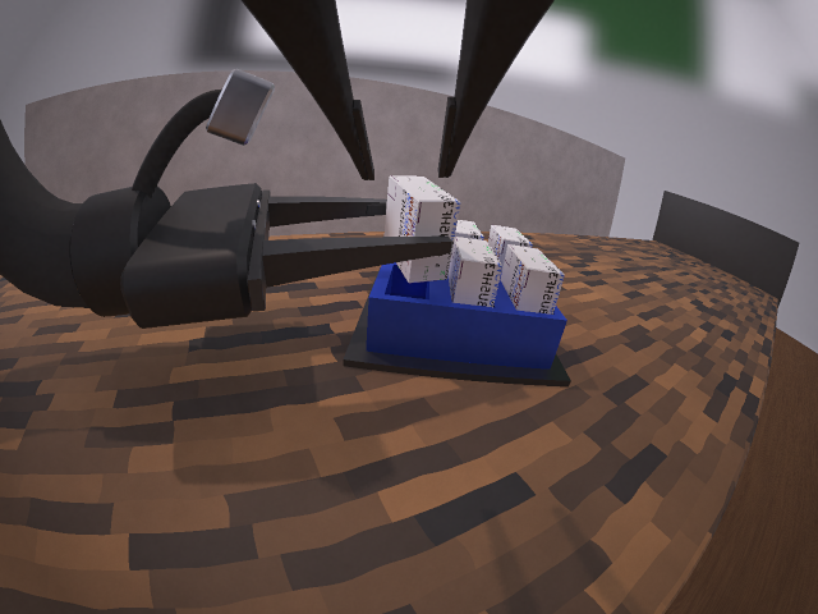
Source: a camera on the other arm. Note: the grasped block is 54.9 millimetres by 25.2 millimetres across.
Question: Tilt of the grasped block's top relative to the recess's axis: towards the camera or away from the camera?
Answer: Towards
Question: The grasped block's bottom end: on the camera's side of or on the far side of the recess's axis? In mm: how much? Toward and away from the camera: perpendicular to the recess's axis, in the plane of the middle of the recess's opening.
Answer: Can't tell exactly from this view: probably between 1.0 mm to the camera's side and 9.0 mm to the far side. I'd look again from closer, or from another side.
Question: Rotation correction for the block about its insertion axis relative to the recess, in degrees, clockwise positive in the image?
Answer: +24
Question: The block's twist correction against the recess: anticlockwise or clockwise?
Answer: The twist correction is clockwise.
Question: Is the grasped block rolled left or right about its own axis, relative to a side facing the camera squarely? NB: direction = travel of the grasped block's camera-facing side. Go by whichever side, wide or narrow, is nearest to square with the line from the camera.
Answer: Right
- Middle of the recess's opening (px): (409, 280)
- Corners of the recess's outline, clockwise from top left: (393, 264), (429, 268), (429, 299), (384, 294)
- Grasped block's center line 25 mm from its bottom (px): (416, 226)
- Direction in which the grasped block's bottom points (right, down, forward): [-0.11, 0.83, 0.55]
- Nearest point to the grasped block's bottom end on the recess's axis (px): (411, 261)
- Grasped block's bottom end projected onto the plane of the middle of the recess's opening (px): (410, 279)
